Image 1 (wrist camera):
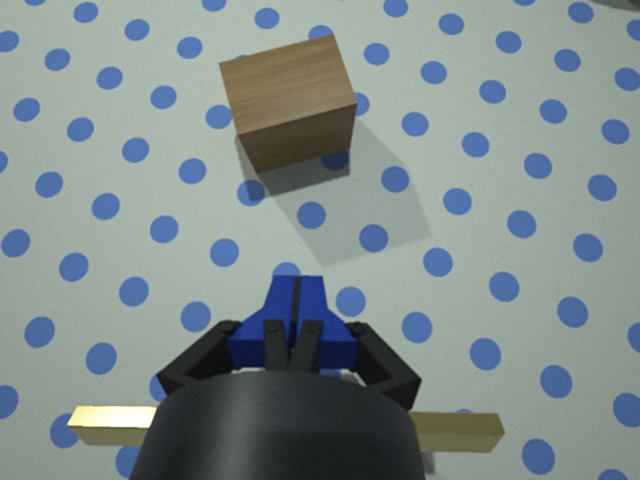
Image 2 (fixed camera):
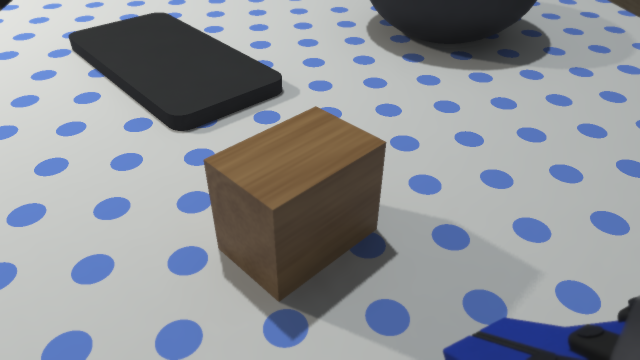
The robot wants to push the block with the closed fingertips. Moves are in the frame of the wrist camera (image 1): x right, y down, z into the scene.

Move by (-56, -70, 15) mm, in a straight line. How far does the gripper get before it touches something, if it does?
All the way
